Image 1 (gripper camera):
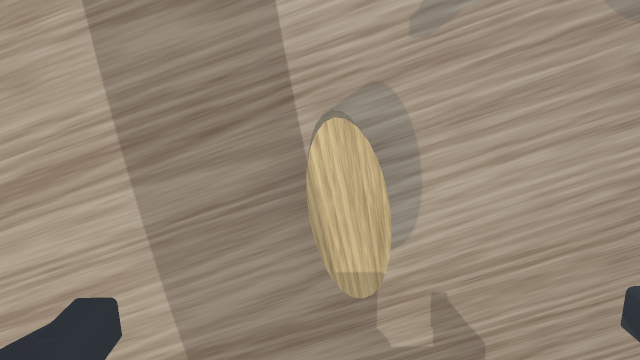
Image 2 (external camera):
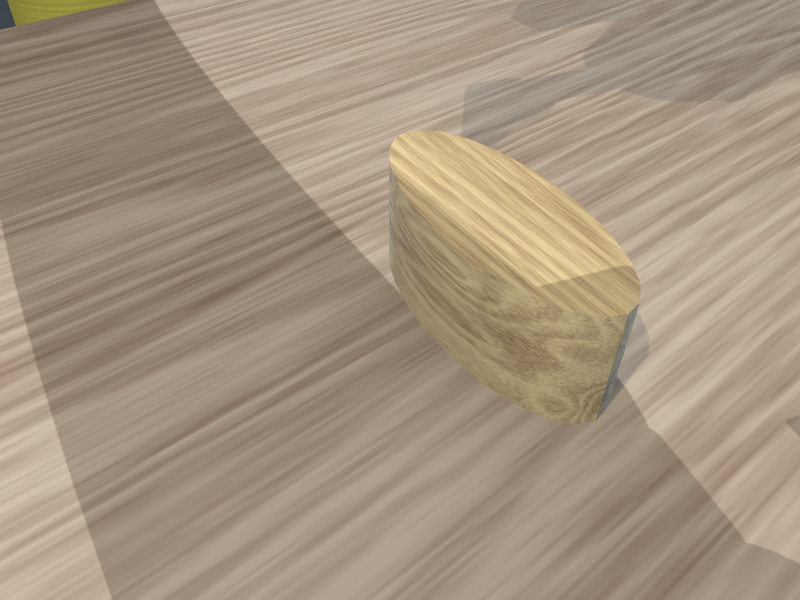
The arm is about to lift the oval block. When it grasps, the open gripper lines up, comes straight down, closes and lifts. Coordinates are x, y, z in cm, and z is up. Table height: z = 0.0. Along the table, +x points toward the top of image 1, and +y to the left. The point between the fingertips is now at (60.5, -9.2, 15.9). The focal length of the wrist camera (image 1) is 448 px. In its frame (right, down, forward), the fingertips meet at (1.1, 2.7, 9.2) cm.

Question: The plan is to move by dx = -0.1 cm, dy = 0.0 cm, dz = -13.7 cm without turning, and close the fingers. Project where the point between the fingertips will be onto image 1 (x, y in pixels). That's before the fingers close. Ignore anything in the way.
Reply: (338, 168)

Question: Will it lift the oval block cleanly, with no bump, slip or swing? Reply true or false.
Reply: true

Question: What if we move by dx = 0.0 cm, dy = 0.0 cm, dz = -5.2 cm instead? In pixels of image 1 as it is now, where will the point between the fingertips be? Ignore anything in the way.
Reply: (352, 225)

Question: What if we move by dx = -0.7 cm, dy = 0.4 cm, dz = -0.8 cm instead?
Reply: (346, 323)

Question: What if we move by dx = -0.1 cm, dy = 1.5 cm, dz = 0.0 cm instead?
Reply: (297, 317)
